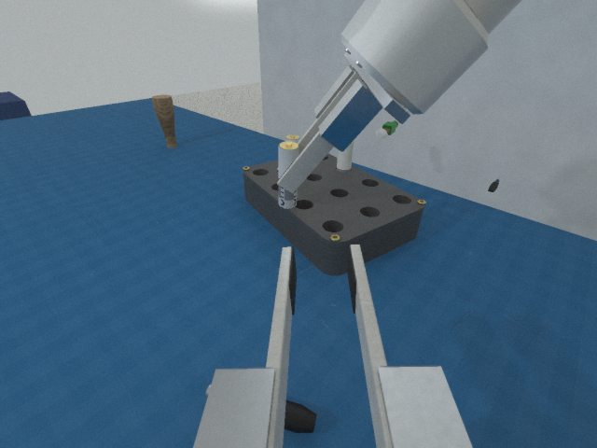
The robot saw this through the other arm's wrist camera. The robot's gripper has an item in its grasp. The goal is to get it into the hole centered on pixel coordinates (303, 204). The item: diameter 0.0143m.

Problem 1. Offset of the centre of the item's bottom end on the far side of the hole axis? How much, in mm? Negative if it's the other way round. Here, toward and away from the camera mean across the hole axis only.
-0.7
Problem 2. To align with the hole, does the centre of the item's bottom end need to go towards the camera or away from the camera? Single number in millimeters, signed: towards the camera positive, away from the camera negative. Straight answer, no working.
-0.7
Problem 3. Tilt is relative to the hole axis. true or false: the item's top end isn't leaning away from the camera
true
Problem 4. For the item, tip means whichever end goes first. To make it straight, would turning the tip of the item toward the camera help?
Yes
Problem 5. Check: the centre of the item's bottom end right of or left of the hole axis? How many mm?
13.0 mm left
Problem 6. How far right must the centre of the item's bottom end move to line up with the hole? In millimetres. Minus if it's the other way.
13.0
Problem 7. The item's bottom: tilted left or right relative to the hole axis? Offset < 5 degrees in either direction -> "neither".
neither
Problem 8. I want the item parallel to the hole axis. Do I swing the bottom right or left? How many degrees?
2 degrees right
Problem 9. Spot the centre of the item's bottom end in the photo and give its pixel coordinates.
[287, 203]
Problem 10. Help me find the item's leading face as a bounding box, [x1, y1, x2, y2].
[278, 198, 296, 209]
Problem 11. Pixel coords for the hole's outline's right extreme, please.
[313, 204]
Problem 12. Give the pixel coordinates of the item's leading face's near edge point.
[287, 209]
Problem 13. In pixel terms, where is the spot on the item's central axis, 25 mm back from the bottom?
[288, 176]
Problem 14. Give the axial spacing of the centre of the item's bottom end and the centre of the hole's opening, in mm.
0.9
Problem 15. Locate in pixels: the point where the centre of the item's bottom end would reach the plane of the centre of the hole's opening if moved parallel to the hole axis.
[287, 204]
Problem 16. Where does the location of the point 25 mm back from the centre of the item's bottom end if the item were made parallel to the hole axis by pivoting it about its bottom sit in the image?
[287, 174]
